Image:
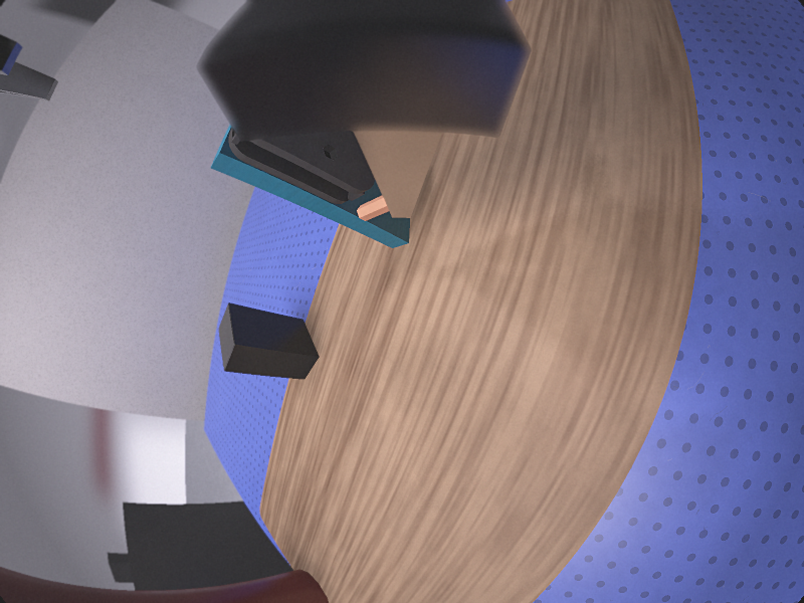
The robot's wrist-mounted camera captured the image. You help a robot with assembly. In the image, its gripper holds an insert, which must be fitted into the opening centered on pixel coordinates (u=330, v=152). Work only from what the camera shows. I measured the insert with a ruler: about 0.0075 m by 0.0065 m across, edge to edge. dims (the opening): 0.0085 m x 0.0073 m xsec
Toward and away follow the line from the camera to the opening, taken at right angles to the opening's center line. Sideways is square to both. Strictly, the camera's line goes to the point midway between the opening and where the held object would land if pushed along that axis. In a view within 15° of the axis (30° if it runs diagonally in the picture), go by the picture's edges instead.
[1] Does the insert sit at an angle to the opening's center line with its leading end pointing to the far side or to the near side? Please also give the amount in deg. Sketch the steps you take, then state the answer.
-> Leading end at (362, 213)
10 mm back along its center line: (377, 206)
If it were straight, that would be at (377, 206)
The difference has a component of 0.3 px to the far side
At about 1.51 px/mm, that's 0.3 / 1.51 = 0.2 mm
Its back end leans asin(0.2 / 10) = 1° that way, so its leading end points to the near side
=> Near side, 1 degree

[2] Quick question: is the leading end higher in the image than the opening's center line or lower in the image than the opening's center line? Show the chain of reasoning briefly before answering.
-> Leading end at (362, 213), opening at (330, 152)
Gap along the axis ≈ 2.4 mm
Pushed straight in, it lands at (358, 215)
Its miss has a component of 68.9 px toward the bottom of the picture
Scale that way ≈ 2.12 px/mm
Offset = 68.9 / 2.12 = 32.5 mm
=> Lower

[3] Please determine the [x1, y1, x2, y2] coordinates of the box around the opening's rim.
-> [323, 144, 337, 159]

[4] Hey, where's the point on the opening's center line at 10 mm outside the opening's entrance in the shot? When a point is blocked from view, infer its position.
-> (344, 142)

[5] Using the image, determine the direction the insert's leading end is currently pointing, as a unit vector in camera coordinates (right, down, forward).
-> [-0.76, 0.12, 0.64]

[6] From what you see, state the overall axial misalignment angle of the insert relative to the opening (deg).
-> 1 degree
